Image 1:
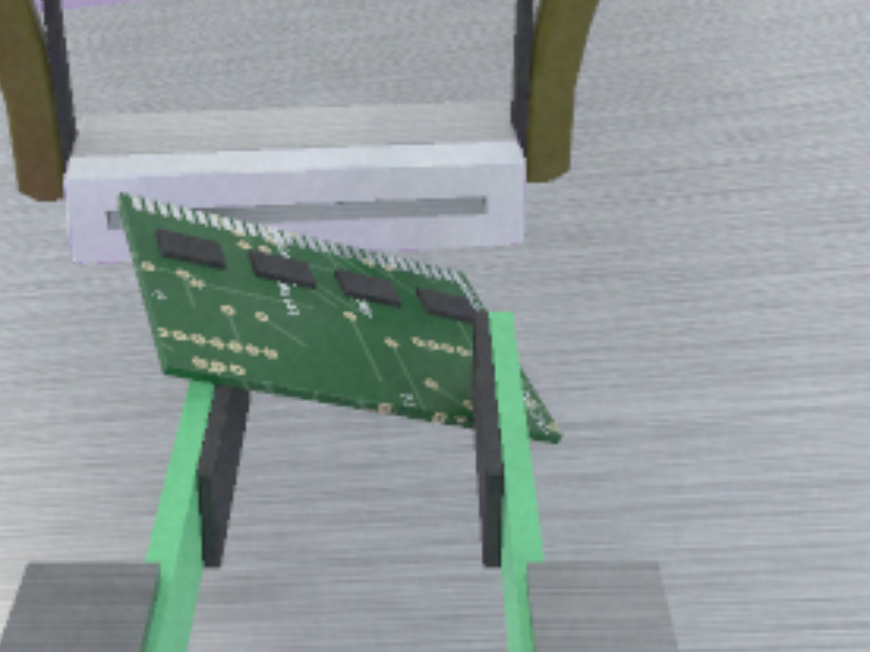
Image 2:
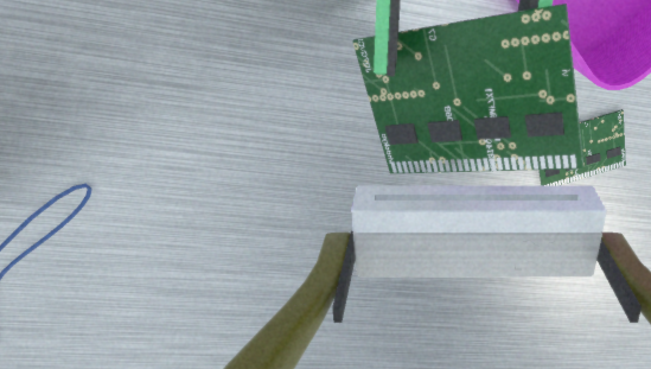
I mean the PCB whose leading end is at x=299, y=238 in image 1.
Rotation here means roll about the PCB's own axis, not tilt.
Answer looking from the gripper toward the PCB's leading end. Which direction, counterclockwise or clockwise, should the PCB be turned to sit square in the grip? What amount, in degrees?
Counterclockwise, 26 degrees
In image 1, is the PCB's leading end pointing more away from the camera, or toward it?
Away
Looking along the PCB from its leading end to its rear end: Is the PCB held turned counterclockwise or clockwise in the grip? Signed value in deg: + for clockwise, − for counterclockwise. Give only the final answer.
-26
